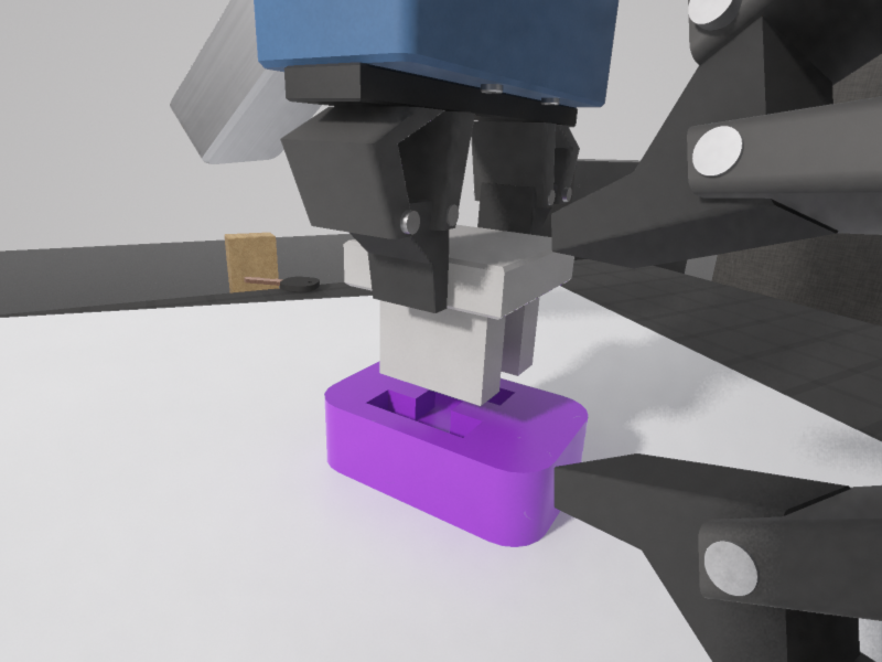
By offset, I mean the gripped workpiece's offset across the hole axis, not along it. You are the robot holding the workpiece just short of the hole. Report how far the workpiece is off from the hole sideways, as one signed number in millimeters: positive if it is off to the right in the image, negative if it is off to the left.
+4.4 mm
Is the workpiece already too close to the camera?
Yes
